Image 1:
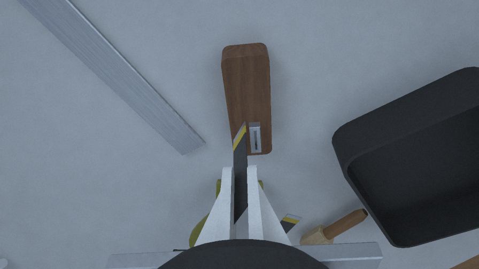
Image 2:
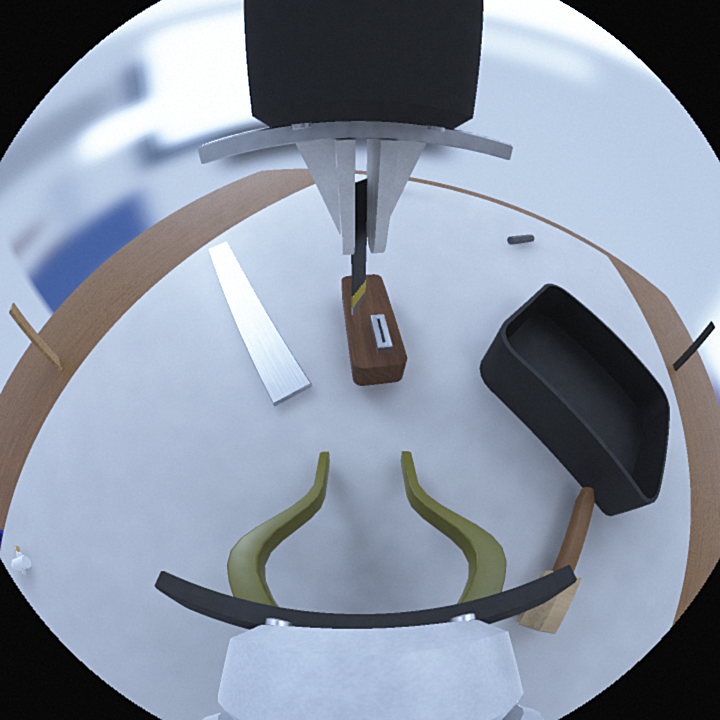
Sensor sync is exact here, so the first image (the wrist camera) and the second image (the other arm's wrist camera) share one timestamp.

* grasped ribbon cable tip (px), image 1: (239, 131)
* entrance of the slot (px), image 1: (255, 140)
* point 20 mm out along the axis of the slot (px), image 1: (257, 165)
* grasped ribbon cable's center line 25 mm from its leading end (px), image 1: (239, 161)
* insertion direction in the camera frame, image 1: [0.00, -0.66, 0.75]
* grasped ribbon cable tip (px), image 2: (358, 305)
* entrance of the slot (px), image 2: (381, 329)
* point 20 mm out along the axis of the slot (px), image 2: (384, 294)
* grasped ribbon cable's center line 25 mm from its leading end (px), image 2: (359, 257)
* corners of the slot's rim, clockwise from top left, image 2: (377, 318), (379, 317), (385, 341), (382, 341)
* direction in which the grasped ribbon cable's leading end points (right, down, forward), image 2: [-0.01, 0.64, 0.77]
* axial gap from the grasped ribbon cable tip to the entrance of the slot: 4.6 mm
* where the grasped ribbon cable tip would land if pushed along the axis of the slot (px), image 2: (358, 312)
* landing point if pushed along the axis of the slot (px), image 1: (239, 126)
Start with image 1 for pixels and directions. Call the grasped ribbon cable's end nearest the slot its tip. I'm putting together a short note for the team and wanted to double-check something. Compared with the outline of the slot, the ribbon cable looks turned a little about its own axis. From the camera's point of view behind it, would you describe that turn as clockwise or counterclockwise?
Clockwise
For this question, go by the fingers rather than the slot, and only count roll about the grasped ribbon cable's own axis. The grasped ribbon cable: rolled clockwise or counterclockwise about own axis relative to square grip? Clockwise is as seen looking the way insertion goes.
clockwise
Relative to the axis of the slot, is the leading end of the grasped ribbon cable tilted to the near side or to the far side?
far side
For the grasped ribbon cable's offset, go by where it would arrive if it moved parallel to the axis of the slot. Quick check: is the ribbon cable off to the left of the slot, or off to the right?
It's off to the left.
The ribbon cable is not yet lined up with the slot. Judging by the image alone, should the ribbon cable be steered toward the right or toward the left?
Toward the right
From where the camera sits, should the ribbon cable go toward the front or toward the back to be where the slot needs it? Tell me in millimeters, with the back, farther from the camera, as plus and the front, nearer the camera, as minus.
+11.7 mm
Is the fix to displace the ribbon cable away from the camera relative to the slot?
Yes
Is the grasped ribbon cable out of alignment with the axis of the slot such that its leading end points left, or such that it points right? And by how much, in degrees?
left, 0.5°
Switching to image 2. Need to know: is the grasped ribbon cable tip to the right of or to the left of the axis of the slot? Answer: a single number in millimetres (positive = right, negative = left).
-10.8
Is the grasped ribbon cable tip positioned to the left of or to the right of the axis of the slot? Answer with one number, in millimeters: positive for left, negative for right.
10.8
